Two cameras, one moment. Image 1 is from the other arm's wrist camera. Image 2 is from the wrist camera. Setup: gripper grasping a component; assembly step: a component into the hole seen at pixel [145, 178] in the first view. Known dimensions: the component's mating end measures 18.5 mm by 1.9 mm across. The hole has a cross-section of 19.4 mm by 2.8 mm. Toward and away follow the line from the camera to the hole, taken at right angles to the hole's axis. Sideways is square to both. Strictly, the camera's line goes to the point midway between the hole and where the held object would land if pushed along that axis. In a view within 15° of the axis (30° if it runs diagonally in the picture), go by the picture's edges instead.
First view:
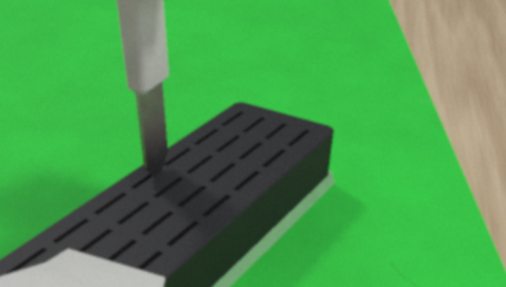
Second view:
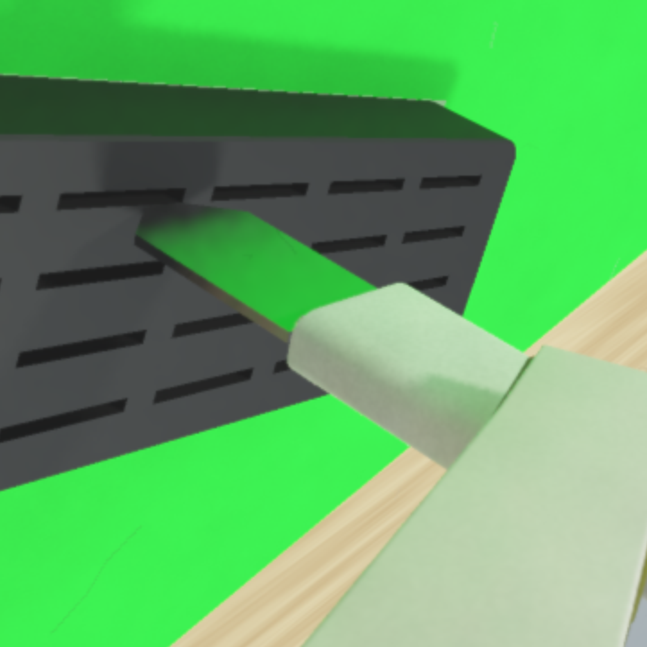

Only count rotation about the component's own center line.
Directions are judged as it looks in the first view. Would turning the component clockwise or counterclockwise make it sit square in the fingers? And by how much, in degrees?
counterclockwise, 2 degrees
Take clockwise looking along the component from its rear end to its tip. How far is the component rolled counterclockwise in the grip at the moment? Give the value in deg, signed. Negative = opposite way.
-2
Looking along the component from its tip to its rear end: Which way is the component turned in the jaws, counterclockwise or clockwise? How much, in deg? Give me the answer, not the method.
counterclockwise, 2 degrees
